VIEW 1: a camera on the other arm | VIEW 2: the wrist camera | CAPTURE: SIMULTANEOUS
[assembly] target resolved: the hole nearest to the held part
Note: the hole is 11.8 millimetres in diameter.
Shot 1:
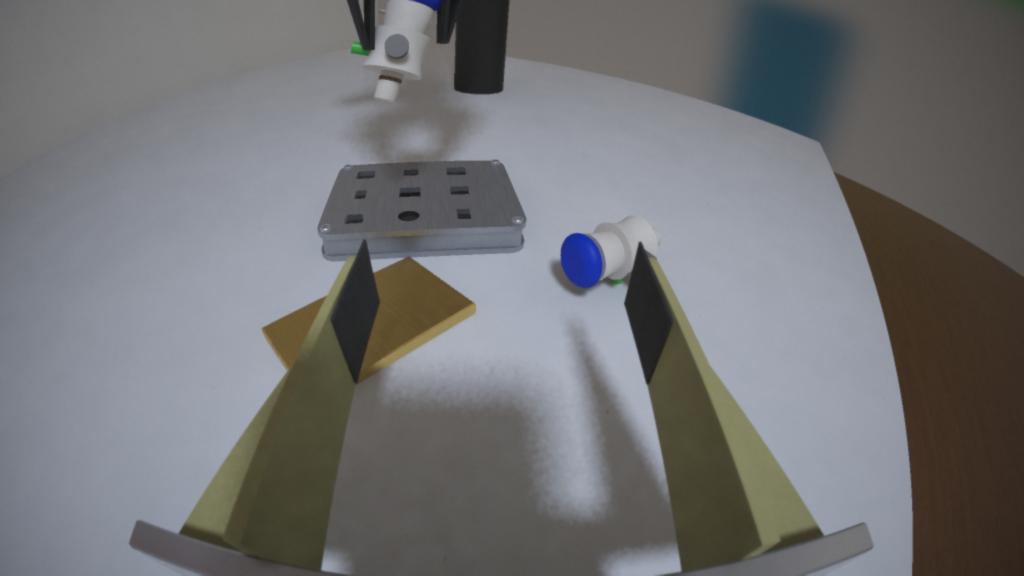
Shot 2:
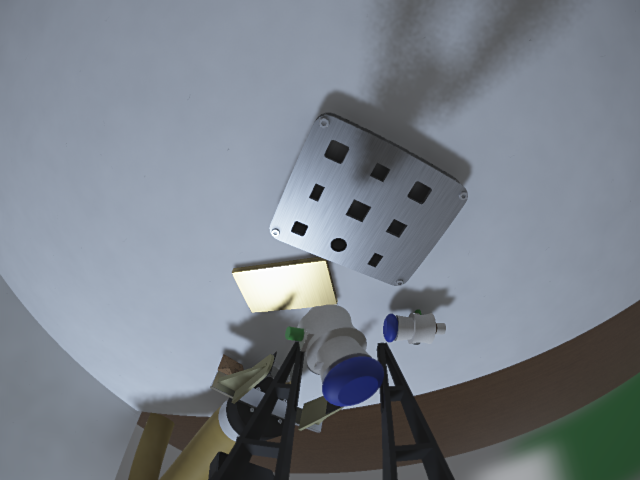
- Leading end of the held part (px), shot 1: (385,99)
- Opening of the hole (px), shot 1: (408,215)
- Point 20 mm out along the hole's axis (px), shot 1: (407,182)
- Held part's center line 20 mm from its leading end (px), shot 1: (395,59)
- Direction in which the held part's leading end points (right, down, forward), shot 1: [-0.25, 0.93, 0.26]
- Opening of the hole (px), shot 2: (338,245)
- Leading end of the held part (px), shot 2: (316,313)
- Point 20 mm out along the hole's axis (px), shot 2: (338,262)
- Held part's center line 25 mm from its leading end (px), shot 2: (332,343)
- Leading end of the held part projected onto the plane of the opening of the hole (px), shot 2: (324,245)
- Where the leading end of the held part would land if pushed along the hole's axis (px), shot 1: (391,221)
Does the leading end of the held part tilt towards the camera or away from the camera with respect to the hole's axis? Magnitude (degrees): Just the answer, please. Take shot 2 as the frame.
13 degrees away
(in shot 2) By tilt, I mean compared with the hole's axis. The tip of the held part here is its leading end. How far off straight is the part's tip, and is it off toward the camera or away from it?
13°, away from the camera
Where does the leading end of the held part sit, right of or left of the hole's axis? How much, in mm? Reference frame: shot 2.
10 mm left
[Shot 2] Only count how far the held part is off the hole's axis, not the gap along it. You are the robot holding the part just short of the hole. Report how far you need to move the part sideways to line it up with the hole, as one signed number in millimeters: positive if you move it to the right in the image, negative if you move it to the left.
+10 mm
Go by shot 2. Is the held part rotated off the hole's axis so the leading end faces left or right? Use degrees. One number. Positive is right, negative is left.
-20
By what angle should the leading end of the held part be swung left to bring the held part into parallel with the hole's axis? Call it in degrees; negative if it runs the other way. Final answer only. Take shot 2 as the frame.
-20
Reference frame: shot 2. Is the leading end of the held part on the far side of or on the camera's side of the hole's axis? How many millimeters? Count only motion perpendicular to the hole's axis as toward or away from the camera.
2 mm to the far side
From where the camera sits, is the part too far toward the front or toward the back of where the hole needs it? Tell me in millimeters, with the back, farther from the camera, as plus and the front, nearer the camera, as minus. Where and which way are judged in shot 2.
+2 mm
